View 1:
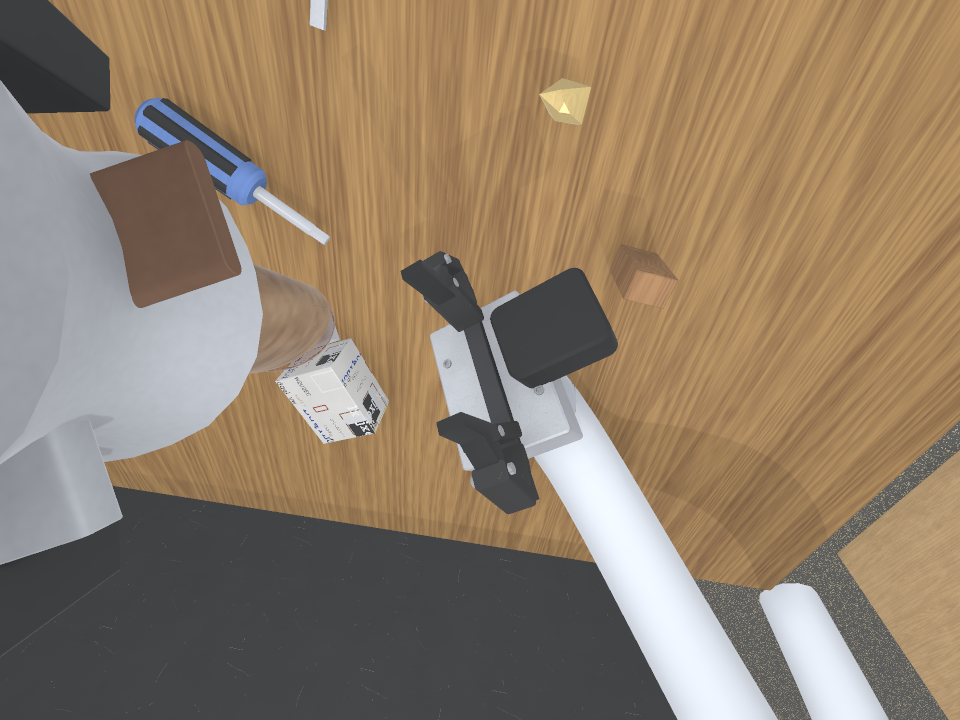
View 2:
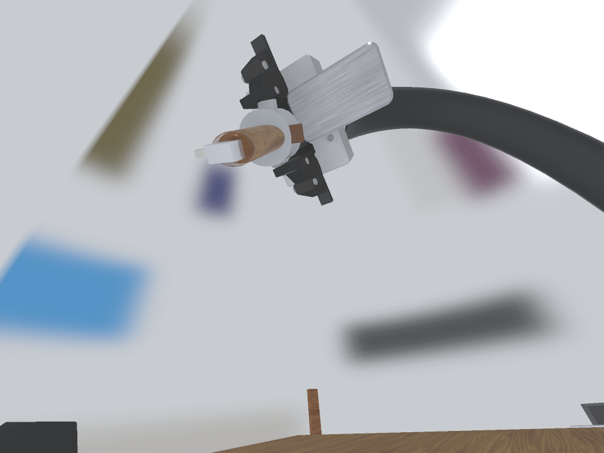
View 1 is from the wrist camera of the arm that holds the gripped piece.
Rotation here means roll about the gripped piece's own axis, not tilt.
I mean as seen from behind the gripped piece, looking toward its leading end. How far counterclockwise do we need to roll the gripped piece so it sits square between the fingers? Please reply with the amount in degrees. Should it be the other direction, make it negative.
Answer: -17

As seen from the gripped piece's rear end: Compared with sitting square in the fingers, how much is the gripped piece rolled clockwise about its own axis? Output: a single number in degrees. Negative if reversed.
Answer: -17

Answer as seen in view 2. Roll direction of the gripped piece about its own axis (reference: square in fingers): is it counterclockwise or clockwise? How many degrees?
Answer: Clockwise, 17°
